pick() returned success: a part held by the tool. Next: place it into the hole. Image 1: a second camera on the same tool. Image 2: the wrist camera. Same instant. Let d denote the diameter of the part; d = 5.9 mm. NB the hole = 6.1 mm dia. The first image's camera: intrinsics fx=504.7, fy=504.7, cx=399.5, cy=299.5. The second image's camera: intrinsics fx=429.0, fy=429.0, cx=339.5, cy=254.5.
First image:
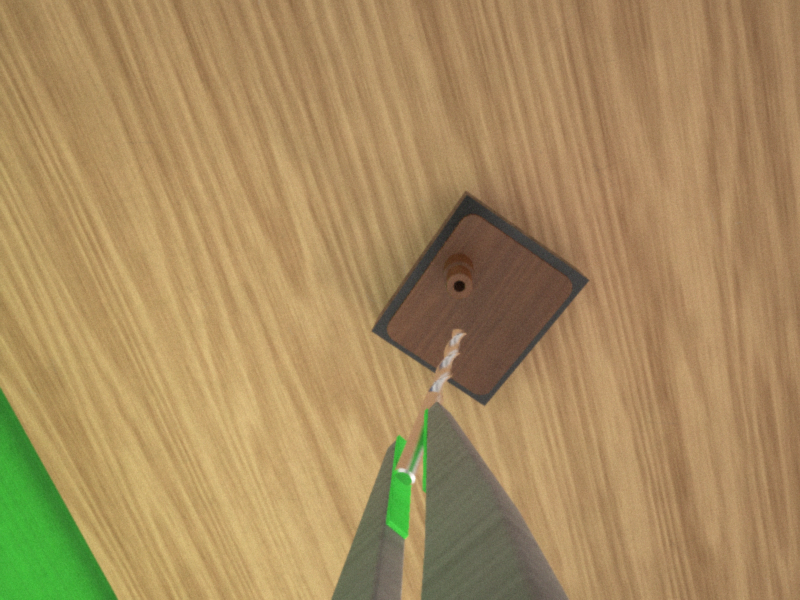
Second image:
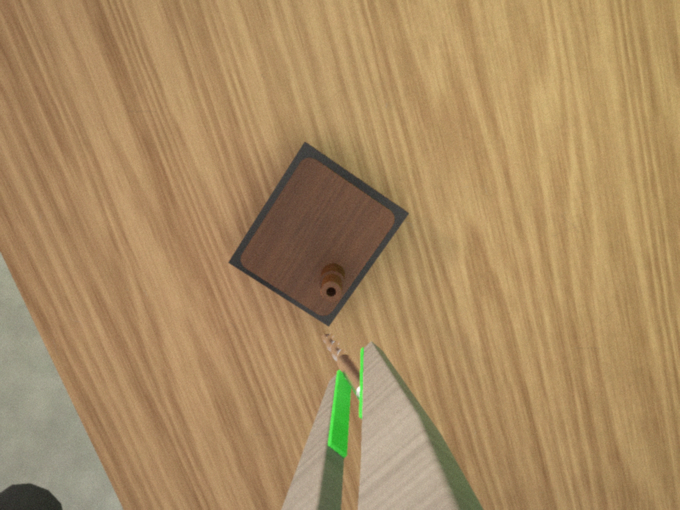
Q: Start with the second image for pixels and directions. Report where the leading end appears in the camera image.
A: x=327, y=336

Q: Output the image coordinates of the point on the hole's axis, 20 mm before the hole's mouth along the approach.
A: x=330, y=301

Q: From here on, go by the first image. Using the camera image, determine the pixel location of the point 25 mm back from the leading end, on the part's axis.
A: x=446, y=367

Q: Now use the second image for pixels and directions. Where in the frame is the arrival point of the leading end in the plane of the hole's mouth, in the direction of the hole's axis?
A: x=332, y=292

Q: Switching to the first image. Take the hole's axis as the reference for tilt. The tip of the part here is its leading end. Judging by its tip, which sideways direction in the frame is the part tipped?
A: Right

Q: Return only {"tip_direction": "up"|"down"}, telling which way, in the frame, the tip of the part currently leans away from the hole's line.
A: {"tip_direction": "up"}

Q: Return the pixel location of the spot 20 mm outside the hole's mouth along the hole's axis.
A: x=459, y=296

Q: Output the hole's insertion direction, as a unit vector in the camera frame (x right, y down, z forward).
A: [0.10, -0.28, 0.95]

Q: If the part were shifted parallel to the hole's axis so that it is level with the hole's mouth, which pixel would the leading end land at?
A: x=458, y=285

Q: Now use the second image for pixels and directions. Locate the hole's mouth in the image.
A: x=331, y=292

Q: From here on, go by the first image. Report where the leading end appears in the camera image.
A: x=459, y=332

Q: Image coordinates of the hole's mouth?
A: x=459, y=286

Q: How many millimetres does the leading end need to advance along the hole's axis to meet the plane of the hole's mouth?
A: 72 mm

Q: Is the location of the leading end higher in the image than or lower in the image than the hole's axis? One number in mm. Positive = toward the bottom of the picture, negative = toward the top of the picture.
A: -1
